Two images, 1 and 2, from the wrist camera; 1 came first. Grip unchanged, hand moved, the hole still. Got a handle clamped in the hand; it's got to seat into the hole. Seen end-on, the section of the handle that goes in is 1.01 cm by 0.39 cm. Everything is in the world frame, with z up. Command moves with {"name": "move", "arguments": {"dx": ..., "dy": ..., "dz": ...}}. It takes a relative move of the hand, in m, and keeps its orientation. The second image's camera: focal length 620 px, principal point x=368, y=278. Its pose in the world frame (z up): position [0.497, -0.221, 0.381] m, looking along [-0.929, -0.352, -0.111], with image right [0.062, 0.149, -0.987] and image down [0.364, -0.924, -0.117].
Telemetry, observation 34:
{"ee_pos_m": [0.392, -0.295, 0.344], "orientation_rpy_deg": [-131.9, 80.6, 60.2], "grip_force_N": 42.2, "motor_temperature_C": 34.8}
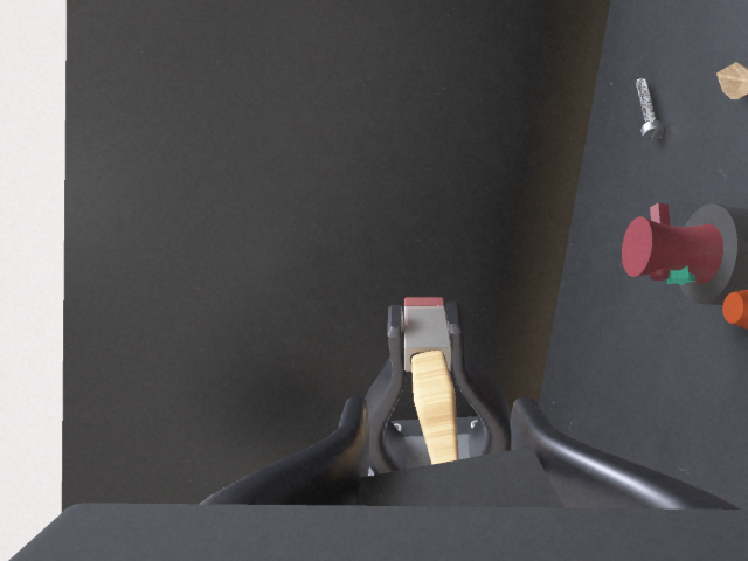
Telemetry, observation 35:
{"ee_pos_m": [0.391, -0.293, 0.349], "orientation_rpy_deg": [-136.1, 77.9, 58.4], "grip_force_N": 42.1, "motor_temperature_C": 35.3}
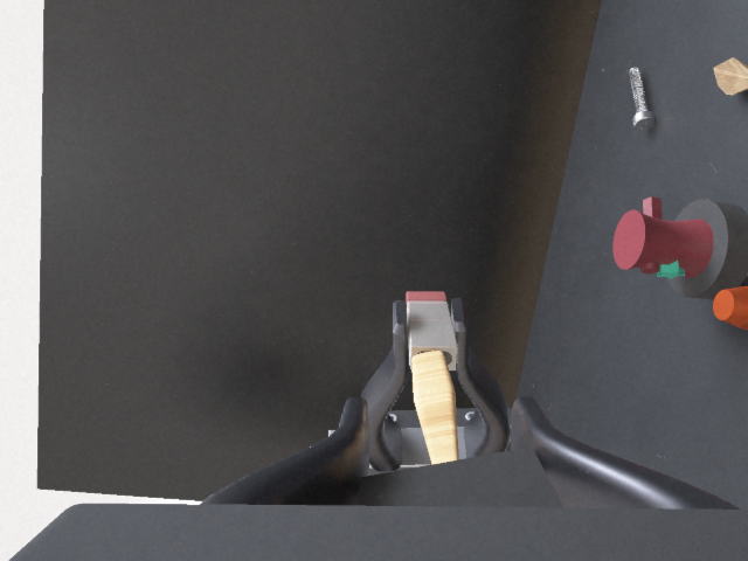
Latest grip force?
42.1 N
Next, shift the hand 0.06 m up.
{"name": "move", "arguments": {"dx": 0.000, "dy": 0.000, "dz": 0.060}}
